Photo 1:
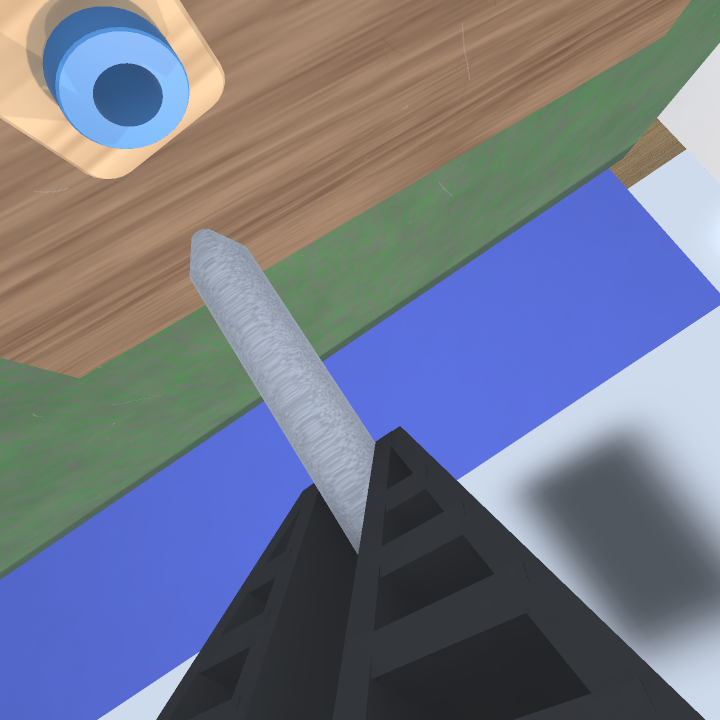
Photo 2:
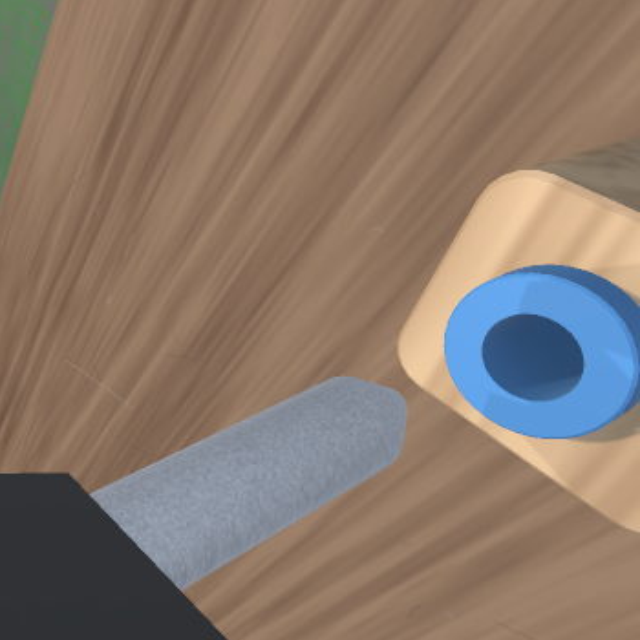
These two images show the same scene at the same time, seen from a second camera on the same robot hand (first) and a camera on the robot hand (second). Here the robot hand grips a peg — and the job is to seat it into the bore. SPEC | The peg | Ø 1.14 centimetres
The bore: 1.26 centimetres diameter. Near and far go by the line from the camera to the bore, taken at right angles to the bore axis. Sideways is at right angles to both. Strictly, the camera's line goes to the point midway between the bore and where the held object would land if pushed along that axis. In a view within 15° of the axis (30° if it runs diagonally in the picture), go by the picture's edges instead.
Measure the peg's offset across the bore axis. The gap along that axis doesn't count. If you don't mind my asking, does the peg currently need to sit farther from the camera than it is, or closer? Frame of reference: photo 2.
farther
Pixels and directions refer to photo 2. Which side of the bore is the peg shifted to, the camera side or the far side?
The camera side, 2.0 mm.
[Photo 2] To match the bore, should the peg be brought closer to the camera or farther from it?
Farther
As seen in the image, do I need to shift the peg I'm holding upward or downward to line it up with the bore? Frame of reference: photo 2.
downward
